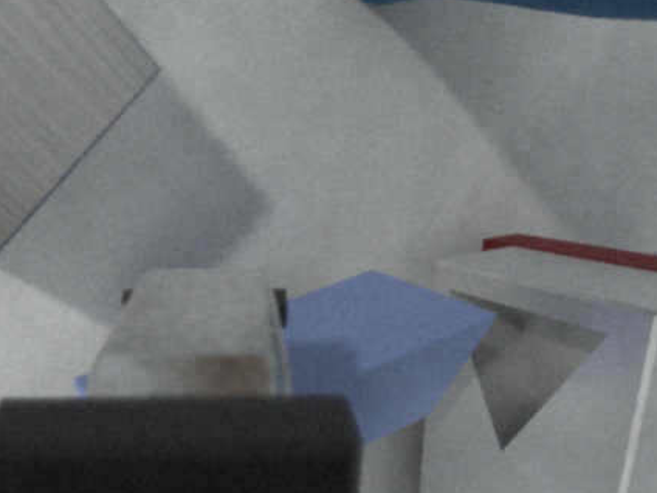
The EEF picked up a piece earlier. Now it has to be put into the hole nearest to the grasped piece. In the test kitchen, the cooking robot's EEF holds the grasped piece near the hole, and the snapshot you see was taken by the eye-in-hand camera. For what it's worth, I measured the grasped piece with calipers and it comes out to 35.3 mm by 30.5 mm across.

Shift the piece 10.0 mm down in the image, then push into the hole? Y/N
No. Swing the piece's back end 8 deg up in the image and 4 deg towards the camera, pivoting on its leading end. Twist it 3 deg counterclockwise, as seen from its back end. Then make that move, and guide it straight in.
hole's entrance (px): [512, 359]
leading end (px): [431, 332]
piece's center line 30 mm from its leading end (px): [314, 382]
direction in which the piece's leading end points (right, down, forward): [0.87, -0.33, 0.36]
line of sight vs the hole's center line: 42 deg
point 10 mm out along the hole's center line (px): [480, 368]
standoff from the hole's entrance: 20.8 mm
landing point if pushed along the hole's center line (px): [501, 316]
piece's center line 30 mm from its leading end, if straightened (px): [313, 361]
